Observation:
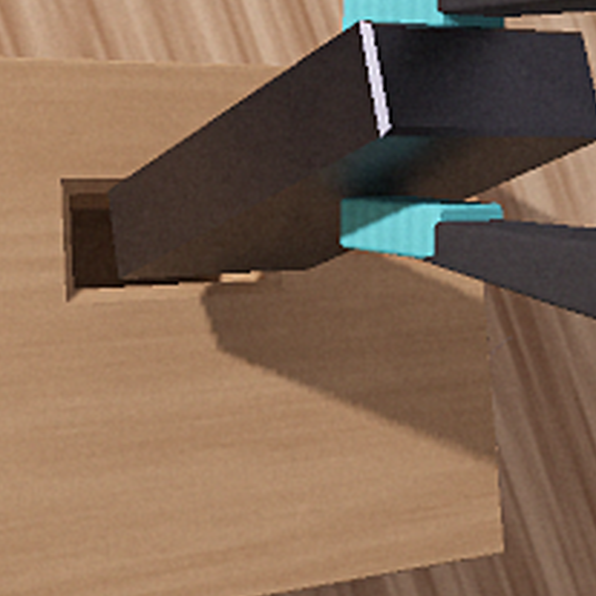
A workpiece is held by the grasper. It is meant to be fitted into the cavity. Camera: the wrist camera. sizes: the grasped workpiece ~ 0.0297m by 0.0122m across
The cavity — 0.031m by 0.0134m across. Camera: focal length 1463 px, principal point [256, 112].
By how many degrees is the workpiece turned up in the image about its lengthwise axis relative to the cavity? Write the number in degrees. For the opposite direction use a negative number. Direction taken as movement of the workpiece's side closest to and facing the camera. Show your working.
Across its tip, its midline runs from [203, 195] to [213, 270]
Matched to the cavity, that would run from [203, 195] to [213, 270]
So it's rolled about 0°
=> 0

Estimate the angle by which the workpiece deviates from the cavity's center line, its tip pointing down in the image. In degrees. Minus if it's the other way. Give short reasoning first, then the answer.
Tip at [208, 232]
50 mm back along its center line: [415, 120]
If it were straight, that would be at [425, 202]
The difference has a component of 82.8 px up in the image
At about 9.06 px/mm, that's 82.8 / 9.06 = 9.1 mm
Its tail end leans asin(9.1 / 50) = 10° that way, so its tip points down in the image
=> 10

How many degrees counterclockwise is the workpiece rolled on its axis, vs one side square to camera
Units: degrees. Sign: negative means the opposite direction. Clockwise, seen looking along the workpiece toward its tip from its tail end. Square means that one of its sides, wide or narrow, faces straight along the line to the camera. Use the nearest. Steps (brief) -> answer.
Across its tip, its midline runs from [203, 195] to [213, 270]
Square to the camera, that would run from [190, 198] to [226, 266]
So it's rolled about 23° clockwise
=> -23

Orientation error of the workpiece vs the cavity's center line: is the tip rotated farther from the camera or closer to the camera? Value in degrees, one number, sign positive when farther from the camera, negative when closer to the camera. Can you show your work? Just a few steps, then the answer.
If it were straight, the workpiece would be seen about 29° from end-on
It's seen about 31° from end-on
Its tail end leans 31 - 29 = 2° farther from the camera, so its tip points closer to the camera
=> -2

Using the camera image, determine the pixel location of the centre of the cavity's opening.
[176, 237]

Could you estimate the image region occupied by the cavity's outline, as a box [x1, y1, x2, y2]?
[74, 189, 271, 289]

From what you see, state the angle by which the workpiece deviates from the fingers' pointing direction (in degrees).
19°

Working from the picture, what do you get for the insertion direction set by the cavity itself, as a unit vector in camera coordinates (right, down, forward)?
[-0.50, 0.14, 0.85]

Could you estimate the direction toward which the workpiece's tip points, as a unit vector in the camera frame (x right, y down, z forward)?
[-0.49, 0.32, 0.81]

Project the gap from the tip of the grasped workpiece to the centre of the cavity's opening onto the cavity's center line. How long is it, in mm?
8.8 mm

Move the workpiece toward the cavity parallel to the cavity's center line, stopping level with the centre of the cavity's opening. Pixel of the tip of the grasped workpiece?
[179, 236]
